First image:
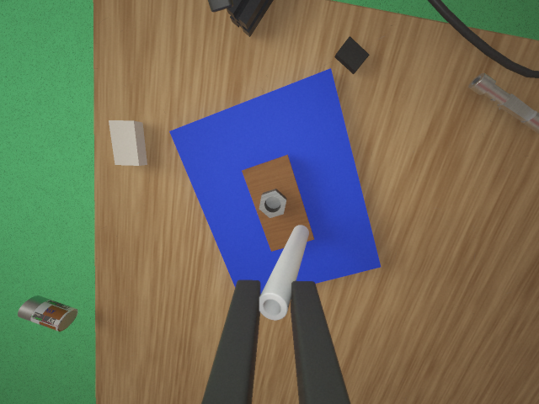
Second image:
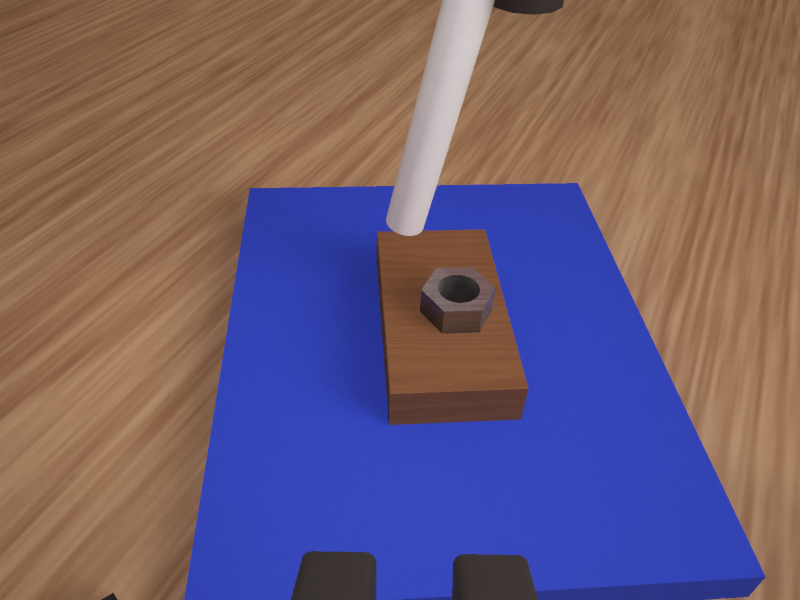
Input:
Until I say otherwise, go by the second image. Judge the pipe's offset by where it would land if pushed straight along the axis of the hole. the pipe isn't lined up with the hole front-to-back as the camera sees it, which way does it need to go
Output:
forward, toward the camera
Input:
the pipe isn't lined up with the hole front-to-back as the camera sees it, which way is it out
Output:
back, away from the camera
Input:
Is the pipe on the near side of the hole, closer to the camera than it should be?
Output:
No
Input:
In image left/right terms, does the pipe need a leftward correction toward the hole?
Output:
No
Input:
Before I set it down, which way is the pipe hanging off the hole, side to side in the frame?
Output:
Left
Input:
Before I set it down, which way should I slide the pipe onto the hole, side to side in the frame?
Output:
Right
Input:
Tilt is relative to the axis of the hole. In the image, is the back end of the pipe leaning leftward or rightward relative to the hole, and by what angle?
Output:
Rightward, 11°
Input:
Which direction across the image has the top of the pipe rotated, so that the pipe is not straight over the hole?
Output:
Right
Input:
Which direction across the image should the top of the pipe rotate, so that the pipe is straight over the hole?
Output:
Left
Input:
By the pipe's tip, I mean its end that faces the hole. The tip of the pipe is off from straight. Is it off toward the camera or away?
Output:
away
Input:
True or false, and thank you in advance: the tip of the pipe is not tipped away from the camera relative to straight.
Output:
False
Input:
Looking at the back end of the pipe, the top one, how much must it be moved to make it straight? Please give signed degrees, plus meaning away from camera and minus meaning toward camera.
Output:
+3°
